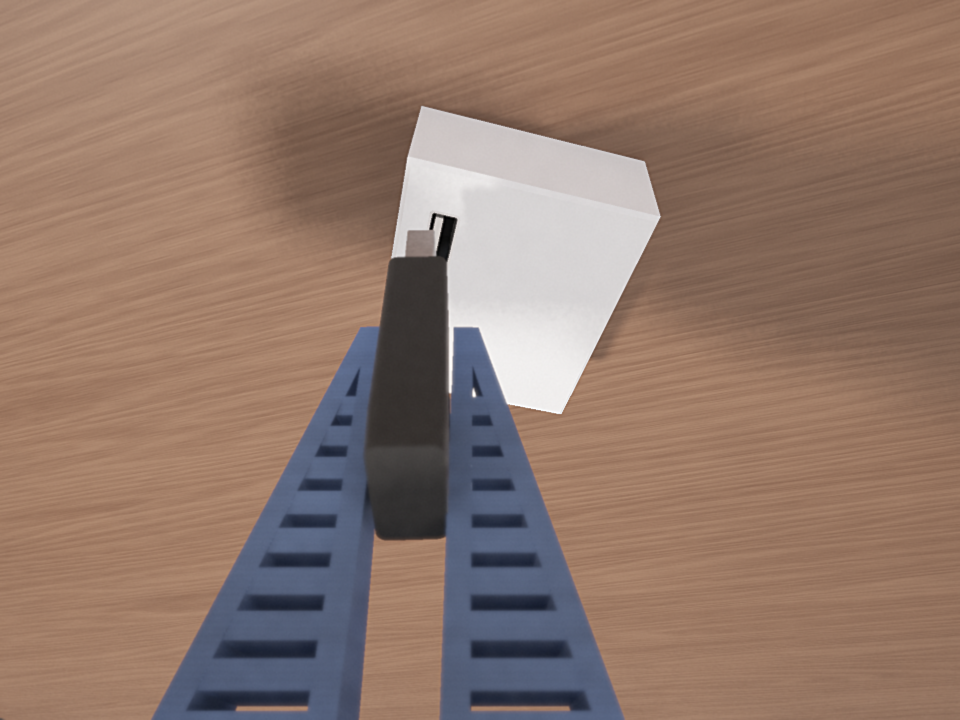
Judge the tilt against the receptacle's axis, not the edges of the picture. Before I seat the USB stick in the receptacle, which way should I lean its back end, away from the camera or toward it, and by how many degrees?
Away from the camera, by 7 degrees.
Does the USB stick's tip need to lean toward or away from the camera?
It needs to lean toward the camera.
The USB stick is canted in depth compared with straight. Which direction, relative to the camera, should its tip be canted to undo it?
Toward the camera
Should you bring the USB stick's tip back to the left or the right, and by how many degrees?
The right, 4°
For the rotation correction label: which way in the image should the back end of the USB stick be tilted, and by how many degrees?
Left, 4°
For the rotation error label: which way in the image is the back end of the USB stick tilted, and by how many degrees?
Right, 4°
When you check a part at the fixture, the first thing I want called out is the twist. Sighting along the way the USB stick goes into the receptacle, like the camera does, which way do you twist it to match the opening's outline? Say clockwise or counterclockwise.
clockwise
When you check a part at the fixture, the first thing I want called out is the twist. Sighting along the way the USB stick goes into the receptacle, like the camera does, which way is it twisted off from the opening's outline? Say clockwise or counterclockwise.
counterclockwise
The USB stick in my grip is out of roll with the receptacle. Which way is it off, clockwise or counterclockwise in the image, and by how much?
Counterclockwise, by 13°.
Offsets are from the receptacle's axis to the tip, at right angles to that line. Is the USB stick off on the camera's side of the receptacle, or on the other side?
the camera's side
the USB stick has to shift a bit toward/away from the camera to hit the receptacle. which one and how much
away, 6 mm
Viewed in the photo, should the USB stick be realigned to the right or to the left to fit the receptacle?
Right
